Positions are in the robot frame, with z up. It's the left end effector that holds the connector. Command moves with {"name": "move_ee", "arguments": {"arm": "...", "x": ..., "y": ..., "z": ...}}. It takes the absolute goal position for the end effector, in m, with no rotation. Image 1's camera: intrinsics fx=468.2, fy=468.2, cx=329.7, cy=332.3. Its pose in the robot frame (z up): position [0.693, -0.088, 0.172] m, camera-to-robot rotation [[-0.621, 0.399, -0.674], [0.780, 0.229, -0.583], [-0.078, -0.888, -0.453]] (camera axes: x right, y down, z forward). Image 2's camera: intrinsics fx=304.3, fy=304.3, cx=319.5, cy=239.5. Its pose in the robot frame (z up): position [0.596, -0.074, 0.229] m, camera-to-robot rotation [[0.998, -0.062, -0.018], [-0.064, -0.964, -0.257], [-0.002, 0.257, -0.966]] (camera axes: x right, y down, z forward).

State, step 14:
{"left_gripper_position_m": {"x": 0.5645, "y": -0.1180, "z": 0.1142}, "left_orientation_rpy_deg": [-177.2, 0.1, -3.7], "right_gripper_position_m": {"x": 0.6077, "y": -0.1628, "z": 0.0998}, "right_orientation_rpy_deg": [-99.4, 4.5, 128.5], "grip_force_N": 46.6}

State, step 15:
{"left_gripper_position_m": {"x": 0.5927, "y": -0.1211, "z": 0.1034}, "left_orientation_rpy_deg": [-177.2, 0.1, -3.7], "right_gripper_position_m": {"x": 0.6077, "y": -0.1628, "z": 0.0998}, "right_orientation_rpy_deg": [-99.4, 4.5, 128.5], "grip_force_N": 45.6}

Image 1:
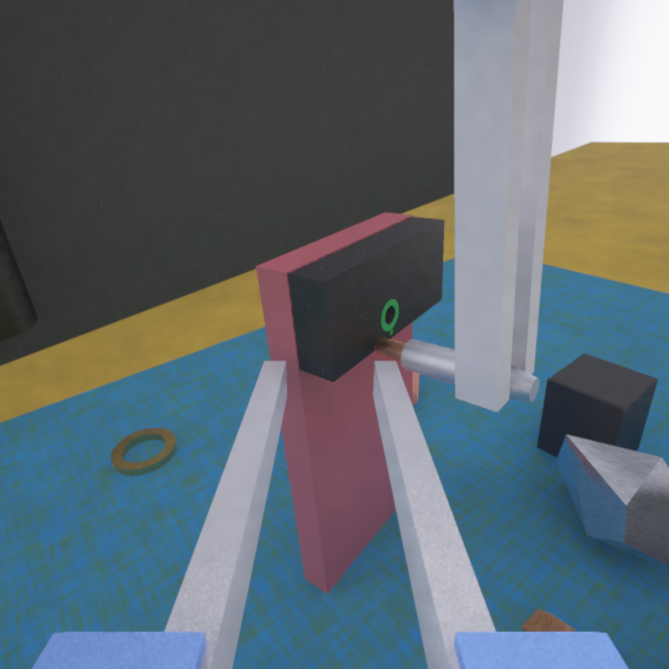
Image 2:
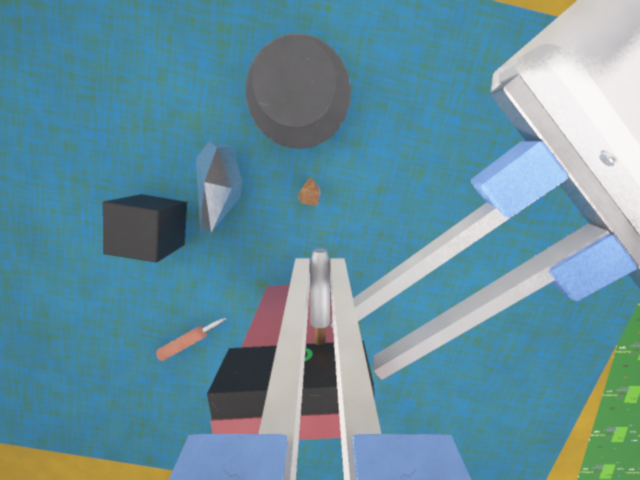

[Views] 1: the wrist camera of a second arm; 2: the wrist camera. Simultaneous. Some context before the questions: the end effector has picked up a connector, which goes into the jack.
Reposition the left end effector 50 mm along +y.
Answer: {"name": "move_ee", "arguments": {"arm": "left", "x": 0.5927, "y": -0.0711, "z": 0.1034}}
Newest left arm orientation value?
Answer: [-177.2, 0.1, -3.7]
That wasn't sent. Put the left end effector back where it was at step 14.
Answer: {"name": "move_ee", "arguments": {"arm": "left", "x": 0.5645, "y": -0.1180, "z": 0.1142}}
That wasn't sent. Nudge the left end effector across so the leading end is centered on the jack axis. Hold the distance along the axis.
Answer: {"name": "move_ee", "arguments": {"arm": "left", "x": 0.5841, "y": -0.1211, "z": 0.1096}}
